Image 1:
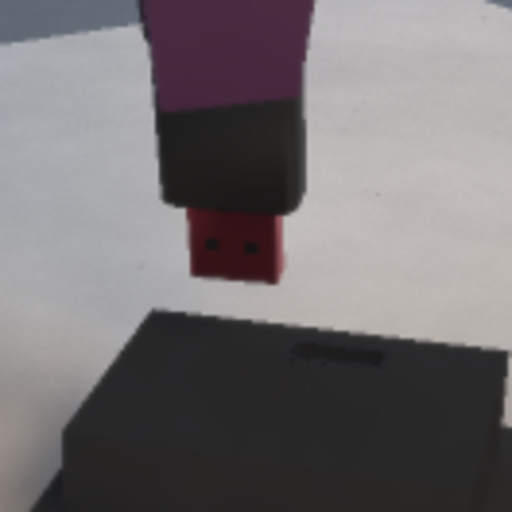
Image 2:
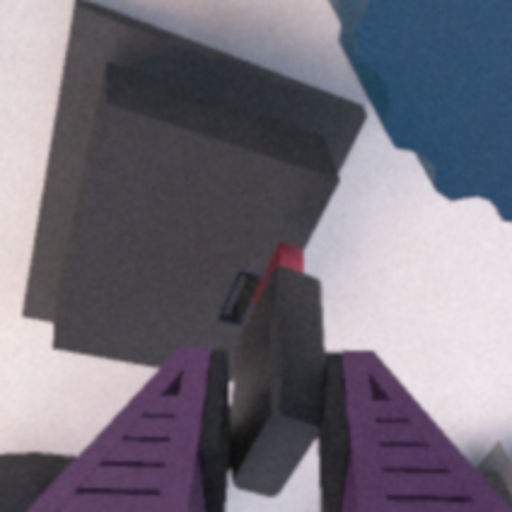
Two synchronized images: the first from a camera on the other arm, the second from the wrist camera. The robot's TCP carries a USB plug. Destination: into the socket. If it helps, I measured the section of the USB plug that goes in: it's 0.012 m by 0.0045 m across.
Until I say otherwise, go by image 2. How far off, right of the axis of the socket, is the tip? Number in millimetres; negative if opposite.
7.8
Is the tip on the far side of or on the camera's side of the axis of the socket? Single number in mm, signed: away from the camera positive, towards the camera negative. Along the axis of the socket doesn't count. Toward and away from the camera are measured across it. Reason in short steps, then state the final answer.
Image 2: tip at [278, 274], socket at [239, 298]
Image 1: tip at [237, 273], socket at [337, 354]
Let g be the gap along the axis, d the offset away from image 2's camera, and s the offset to the right in image 2
s ≈ 7.8 mm
In image 2 it looks -2.8 mm out along the axis: 0.64 g + 0.77 d - 0.04 s = -2.8
In image 1 it looks -13.8 mm across the axis (right is positive): 0.93 d - 0.37 s = -13.8
Solving: g = 10.2 mm, d = -11.7 mm
So: -11.7
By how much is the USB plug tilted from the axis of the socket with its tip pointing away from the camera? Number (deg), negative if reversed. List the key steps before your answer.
Tip at [278, 274]
30 mm back along its center line: [275, 393]
If it were straight, that would be at [311, 404]
The difference has a component of 15.6 px towards the camera
At about 4.68 px/mm, that's 15.6 / 4.68 = 3.3 mm
Its tail end leans asin(3.3 / 30) = 6° that way, so its tip points away from the camera
So: 6
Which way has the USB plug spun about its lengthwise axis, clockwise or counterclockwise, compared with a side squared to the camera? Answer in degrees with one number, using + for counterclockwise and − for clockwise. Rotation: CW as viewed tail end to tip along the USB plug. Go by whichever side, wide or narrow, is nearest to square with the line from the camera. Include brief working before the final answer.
Across its tip, its midline runs from [265, 269] to [290, 278]
Square to the camera, that would run from [264, 274] to [291, 274]
So it's rolled about 21° clockwise
So: -21
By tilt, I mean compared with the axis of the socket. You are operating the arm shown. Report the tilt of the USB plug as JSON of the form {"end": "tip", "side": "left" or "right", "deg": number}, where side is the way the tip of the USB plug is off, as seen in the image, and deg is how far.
{"end": "tip", "side": "right", "deg": 9}
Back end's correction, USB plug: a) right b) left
a
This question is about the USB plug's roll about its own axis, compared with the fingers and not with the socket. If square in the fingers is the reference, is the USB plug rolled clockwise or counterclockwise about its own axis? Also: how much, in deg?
clockwise, 21 degrees
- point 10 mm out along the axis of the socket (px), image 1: [340, 286]
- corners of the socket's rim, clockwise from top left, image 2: [239, 270], [263, 276], [239, 325], [217, 320]
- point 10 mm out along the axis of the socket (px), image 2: [246, 333]
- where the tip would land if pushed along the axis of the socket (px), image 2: [269, 239]
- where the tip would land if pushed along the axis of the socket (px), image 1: [236, 341]
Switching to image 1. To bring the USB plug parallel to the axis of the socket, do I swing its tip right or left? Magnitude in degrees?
left, 3 degrees
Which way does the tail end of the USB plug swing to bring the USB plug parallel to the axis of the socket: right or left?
right
